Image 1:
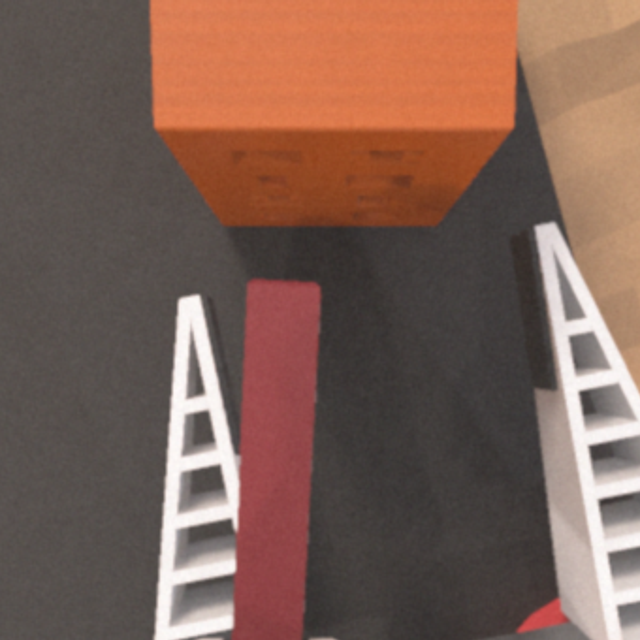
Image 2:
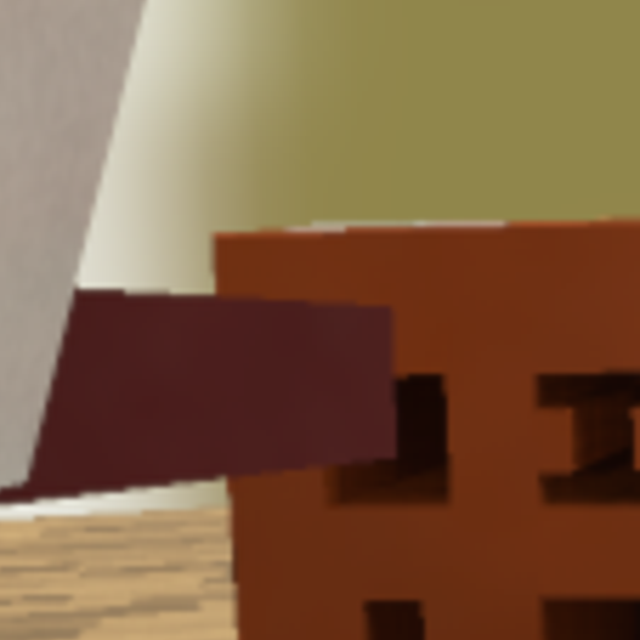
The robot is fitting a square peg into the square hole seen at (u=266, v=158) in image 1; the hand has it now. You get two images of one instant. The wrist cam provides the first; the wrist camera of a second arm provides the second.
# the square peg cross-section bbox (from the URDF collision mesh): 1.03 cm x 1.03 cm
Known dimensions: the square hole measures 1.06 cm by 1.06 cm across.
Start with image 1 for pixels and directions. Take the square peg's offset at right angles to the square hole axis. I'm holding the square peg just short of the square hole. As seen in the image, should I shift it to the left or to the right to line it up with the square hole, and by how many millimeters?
To the left, 3 mm
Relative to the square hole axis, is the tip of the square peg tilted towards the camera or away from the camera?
away
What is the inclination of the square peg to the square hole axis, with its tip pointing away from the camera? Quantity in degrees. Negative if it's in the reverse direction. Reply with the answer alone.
3
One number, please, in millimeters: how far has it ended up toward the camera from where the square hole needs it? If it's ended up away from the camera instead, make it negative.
+6 mm
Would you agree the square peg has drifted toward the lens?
Yes
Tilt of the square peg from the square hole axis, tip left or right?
right
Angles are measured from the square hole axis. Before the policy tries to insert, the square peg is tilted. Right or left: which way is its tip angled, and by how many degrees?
Right, 3 degrees
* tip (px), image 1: [285, 285]
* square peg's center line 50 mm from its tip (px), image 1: [269, 619]
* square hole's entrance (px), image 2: [384, 442]
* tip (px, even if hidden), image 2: [329, 383]
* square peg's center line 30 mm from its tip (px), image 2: [102, 390]
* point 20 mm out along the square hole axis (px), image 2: [288, 471]
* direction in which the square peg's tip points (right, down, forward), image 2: [0.25, -0.10, 0.96]
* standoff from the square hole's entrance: 19 mm
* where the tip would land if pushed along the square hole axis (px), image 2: [416, 365]
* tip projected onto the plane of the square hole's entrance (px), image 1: [284, 149]
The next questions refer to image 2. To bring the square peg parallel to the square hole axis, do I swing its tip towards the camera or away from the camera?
away
